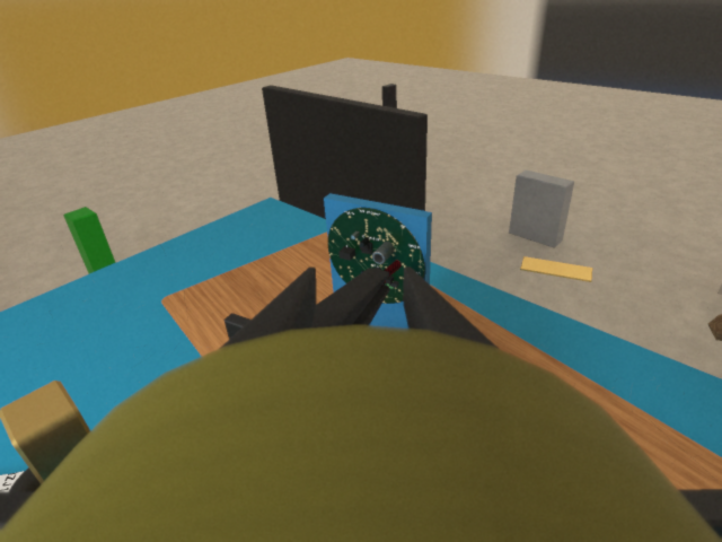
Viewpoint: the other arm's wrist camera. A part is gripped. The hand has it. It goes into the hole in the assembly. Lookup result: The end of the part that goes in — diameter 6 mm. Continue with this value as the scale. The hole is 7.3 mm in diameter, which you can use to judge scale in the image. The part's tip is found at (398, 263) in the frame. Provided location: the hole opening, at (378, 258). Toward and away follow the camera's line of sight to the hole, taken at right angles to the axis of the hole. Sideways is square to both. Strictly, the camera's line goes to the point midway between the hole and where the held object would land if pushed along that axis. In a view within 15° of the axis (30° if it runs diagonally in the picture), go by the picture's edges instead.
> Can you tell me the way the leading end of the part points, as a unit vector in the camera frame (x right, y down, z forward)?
[0.59, -0.46, 0.66]

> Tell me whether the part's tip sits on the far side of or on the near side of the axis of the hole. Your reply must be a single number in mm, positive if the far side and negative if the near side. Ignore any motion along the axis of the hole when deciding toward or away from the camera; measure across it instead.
-11

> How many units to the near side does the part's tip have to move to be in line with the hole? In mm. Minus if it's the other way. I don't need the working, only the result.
-11

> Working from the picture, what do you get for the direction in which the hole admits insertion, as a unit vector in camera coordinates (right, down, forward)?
[0.47, -0.50, 0.73]

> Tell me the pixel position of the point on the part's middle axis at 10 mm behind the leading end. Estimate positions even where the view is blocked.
(389, 270)

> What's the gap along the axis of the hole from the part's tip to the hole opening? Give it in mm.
3 mm

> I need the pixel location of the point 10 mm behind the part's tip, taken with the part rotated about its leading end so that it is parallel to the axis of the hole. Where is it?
(391, 271)

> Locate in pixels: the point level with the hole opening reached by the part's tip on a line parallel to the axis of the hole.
(399, 262)

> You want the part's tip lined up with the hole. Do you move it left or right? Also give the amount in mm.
13 mm left

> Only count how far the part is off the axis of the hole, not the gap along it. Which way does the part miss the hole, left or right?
right
